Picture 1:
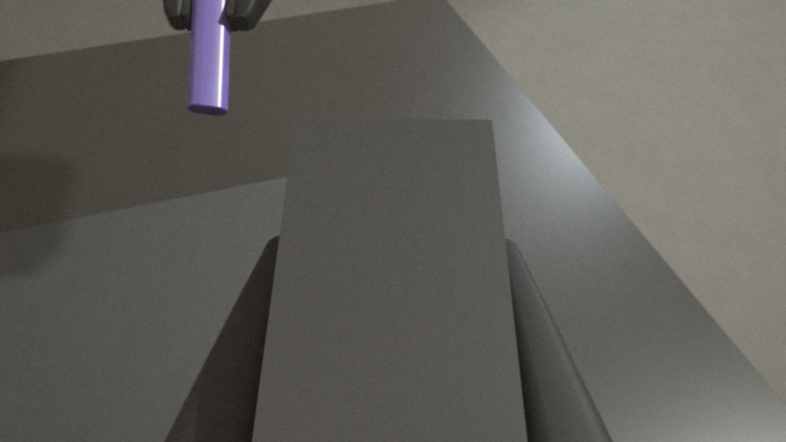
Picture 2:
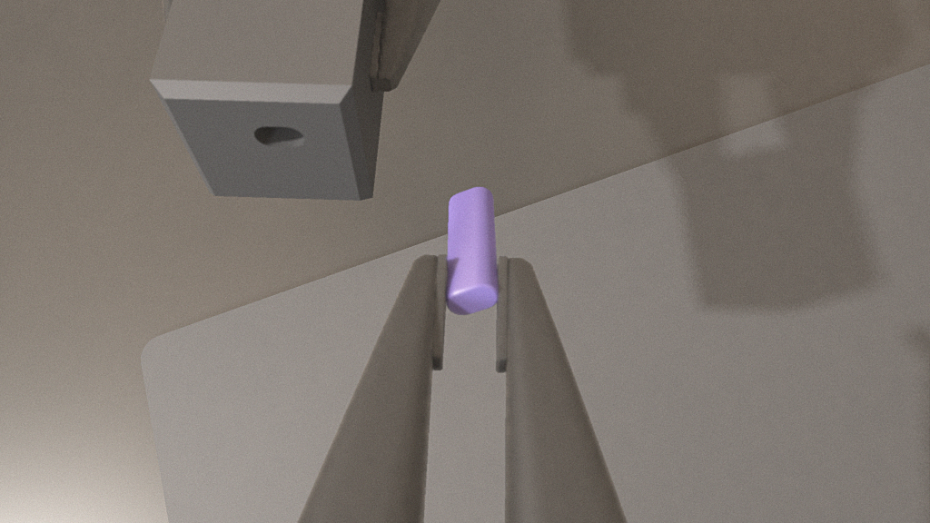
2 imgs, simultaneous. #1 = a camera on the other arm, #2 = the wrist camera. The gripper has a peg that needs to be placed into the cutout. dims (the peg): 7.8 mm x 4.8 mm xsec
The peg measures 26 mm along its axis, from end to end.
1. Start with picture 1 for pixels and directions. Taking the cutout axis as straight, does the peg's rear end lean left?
yes

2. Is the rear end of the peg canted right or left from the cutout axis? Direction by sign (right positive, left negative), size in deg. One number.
-7

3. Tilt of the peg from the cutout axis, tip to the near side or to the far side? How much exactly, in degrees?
23° to the far side

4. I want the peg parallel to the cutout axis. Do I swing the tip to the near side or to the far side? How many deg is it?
23° to the near side

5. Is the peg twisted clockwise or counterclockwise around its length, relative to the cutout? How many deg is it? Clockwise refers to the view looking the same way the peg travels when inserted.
24° counterclockwise

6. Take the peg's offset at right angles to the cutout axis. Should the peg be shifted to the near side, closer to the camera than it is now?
Yes

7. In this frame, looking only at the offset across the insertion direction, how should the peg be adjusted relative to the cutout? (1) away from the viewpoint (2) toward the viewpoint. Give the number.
2

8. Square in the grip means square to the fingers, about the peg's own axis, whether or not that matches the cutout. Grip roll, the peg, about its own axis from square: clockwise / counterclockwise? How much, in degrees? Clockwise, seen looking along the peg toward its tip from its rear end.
24° counterclockwise

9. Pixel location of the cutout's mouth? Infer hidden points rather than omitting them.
[379, 154]

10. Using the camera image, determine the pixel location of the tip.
[207, 110]

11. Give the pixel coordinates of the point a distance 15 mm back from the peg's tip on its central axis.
[210, 41]

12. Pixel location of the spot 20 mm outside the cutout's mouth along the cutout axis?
[381, 81]

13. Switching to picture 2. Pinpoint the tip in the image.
[471, 200]

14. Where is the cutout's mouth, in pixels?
[279, 137]

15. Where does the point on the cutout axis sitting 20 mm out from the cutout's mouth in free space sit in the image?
[261, 234]

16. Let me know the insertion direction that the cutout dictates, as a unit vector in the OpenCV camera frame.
[0.03, -0.88, 0.47]

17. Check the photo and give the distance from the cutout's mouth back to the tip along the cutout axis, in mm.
11.6

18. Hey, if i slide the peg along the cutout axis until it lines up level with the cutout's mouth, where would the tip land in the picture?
[472, 145]

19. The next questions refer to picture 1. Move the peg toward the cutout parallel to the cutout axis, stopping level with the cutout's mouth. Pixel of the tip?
[196, 155]
